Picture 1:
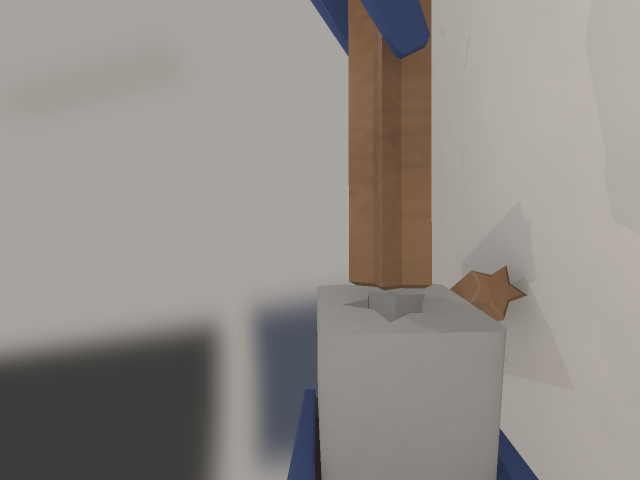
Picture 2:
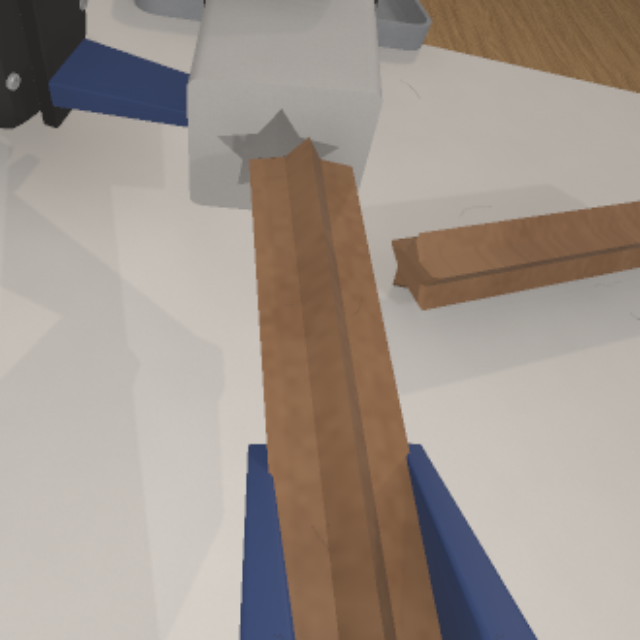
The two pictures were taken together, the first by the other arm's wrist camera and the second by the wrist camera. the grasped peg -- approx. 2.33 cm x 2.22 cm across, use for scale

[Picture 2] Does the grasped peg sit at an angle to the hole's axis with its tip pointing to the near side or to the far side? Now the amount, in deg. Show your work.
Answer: If it were straight, the grasped peg would be seen about 48° from end-on
It's seen about 49° from end-on
Its rear end leans 49 - 48 = 1° to the far side, so its tip points to the near side
=> 1° to the near side
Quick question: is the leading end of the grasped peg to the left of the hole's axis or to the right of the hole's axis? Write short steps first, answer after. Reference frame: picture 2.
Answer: Tip at x=296, y=170, hole at x=276, y=155
Gap along the axis ≈ 3.9 mm
Pushed straight in, it lands at x=297, y=157
Its miss has a component of 21.3 px right
Scale that way ≈ 4.36 px/mm
Offset = 21.3 / 4.36 = 4.9 mm
=> Right
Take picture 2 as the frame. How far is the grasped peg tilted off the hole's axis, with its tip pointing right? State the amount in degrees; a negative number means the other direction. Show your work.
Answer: Tip at x=296, y=170
50 mm back along its center line: x=323, y=382
If it were straight, that would be at x=287, y=379
The difference has a component of 36.2 px right
At about 5.74 px/mm, that's 36.2 / 5.74 = 6.3 mm
Its rear end leans asin(6.3 / 50) = 7° that way, so its tip points left
=> -7
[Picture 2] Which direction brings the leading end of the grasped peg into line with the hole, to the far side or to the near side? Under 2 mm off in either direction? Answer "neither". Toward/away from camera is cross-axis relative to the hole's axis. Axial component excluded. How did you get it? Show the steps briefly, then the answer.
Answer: Picture 2: tip at x=296, y=170, hole at x=276, y=155
Picture 1: tip at x=390, y=285, hole at x=394, y=303
Let g be the gap along the axis, d the offset away from picture 2's camera, and s the offset to the right in picture 2
s ≈ 4.9 mm
In picture 2 it looks 3.1 mm out along the axis: 0.73 g + 0.69 d - 0.02 s = 3.1
In picture 1 it looks -1.0 mm across the axis (right is positive): 0.95 d - 0.31 s = -1.0
Solving: g = 3.9 mm, d = 0.5 mm
=> neither
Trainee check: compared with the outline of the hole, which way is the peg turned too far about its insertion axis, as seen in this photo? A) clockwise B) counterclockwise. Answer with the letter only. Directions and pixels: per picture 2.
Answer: A
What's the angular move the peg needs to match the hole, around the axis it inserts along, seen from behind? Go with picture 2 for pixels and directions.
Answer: 6 degrees counterclockwise
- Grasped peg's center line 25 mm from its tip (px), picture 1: x=390, y=200
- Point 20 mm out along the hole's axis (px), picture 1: x=395, y=232
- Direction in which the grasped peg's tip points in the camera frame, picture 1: [0.00, 1.00, 0.01]
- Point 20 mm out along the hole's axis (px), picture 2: x=271, y=224
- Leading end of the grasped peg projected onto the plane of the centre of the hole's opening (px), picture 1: x=390, y=298
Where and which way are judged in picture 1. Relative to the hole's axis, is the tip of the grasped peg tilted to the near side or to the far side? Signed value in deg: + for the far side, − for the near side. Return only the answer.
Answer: -7
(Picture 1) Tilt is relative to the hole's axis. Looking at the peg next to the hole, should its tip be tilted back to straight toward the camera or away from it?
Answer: Its tip should be tilted back away from the camera.
